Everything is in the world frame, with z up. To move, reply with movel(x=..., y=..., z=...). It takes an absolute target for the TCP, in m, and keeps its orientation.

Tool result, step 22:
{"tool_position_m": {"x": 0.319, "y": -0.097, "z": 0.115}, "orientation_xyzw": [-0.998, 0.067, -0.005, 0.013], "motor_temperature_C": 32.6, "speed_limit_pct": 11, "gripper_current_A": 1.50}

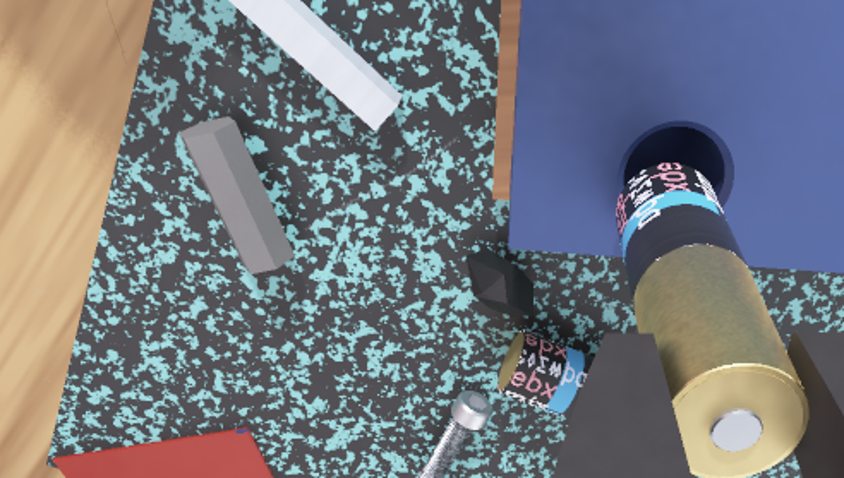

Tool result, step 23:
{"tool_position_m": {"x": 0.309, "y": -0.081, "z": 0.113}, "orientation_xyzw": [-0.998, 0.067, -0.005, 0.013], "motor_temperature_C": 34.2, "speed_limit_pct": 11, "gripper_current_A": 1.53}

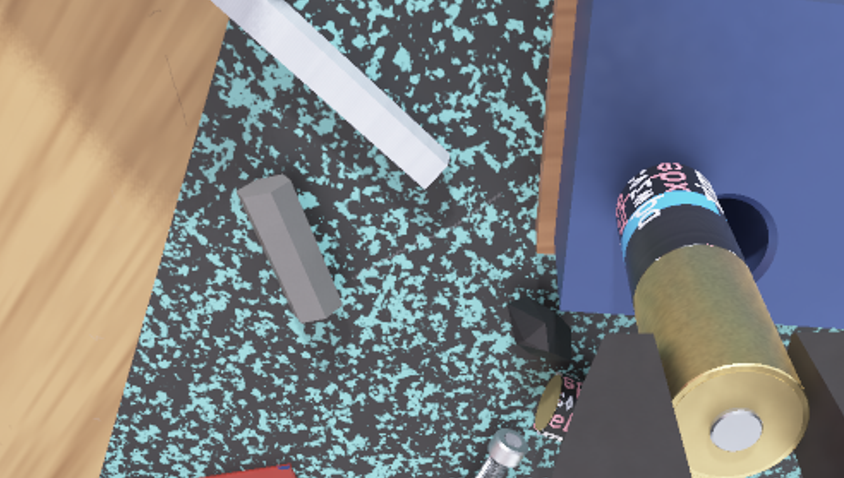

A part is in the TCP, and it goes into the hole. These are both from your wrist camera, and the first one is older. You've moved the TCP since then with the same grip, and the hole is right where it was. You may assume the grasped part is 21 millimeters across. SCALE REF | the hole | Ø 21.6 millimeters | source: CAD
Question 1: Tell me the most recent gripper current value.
1.53 A
